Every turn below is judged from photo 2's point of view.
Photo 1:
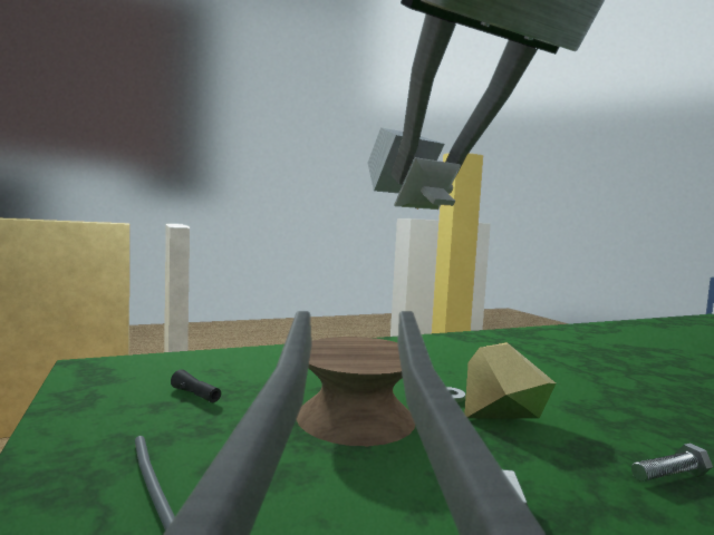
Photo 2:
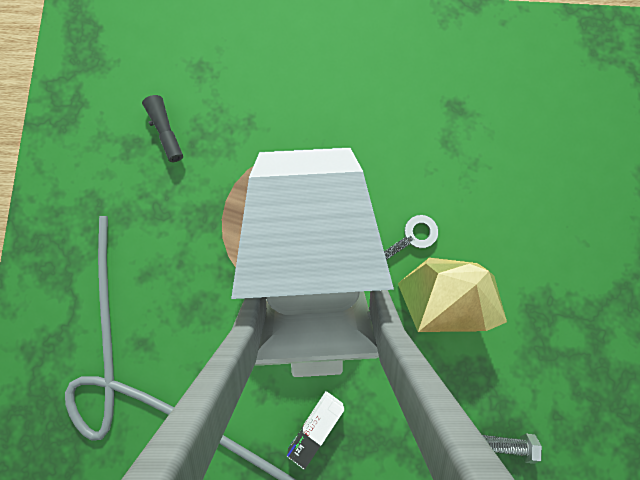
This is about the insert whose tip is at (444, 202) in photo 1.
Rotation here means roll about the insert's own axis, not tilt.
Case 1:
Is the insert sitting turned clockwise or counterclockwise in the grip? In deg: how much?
Counterclockwise, 2.3°

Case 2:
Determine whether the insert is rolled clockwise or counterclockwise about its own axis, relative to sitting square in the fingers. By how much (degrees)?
Counterclockwise, 2.3°
